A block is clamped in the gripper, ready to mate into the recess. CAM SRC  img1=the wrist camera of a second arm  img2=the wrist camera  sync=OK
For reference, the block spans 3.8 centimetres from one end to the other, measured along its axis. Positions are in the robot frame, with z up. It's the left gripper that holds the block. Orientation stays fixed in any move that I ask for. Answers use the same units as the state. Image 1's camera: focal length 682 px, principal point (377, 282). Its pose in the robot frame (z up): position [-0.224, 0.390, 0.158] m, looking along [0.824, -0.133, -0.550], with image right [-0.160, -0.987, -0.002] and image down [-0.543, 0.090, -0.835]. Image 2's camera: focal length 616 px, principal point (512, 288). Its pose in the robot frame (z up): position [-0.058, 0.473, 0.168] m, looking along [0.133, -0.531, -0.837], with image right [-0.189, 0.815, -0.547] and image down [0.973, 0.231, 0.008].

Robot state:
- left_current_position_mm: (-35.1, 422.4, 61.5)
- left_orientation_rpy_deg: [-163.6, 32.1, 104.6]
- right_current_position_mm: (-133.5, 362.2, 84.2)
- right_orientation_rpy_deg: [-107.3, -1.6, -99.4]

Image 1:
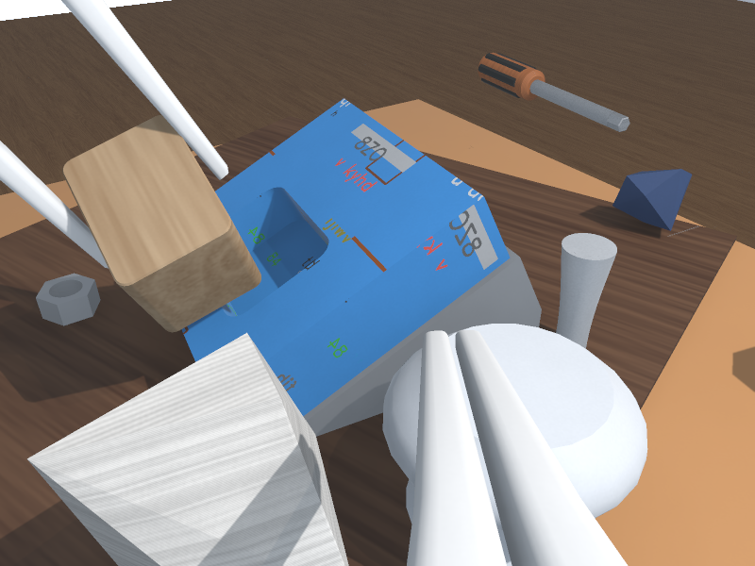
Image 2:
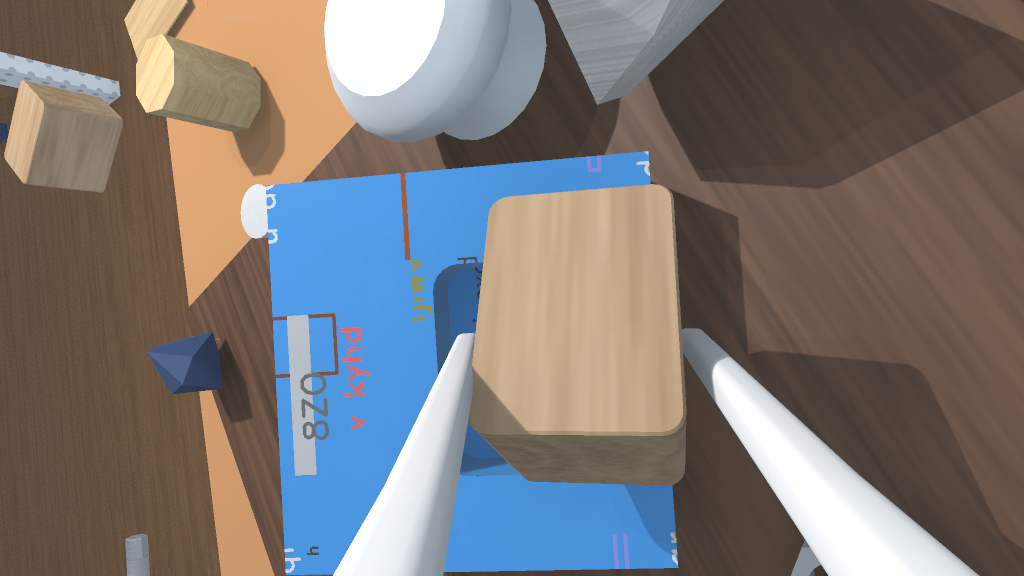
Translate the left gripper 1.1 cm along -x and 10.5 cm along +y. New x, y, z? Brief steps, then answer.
Now at (-35.1, 422.4, 61.5)
Move by (-11.0, 105.0, 0.0)
x: -35.1 - 11.0 = -46.1
y: 422.4 + 105.0 = 527.4
z: 61.5 + 0.0 = 61.5
=> (-46.1, 527.4, 61.5)
